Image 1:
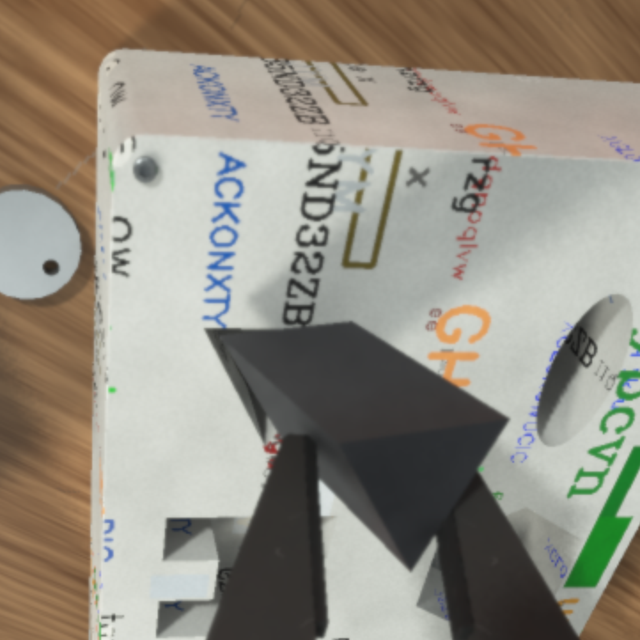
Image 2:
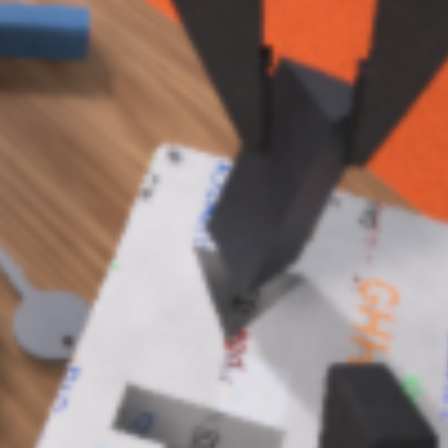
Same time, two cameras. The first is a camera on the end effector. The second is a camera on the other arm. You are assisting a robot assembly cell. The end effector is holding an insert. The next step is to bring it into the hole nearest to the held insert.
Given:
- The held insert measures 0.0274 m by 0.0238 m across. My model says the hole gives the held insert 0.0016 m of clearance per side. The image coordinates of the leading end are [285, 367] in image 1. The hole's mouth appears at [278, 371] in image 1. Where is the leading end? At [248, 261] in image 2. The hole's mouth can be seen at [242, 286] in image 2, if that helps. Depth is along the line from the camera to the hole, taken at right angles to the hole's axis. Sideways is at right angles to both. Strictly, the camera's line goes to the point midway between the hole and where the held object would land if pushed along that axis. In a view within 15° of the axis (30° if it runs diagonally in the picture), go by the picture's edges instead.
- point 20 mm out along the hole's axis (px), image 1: [298, 427]
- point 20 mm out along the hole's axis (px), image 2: [256, 238]
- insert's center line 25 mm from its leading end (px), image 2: [285, 188]
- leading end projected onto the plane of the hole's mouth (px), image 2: [244, 274]
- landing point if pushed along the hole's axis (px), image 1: [280, 353]
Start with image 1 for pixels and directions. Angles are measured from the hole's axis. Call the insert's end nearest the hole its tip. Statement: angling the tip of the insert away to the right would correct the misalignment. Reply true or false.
true
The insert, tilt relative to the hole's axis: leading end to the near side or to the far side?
far side
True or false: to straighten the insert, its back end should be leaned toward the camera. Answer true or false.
false
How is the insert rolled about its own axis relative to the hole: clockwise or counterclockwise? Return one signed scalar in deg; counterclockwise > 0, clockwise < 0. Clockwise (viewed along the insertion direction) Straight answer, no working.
+3.7
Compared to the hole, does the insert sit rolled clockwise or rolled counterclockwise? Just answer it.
counterclockwise
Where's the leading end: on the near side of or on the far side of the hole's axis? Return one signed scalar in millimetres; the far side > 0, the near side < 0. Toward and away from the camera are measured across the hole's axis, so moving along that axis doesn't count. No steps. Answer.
-3.8
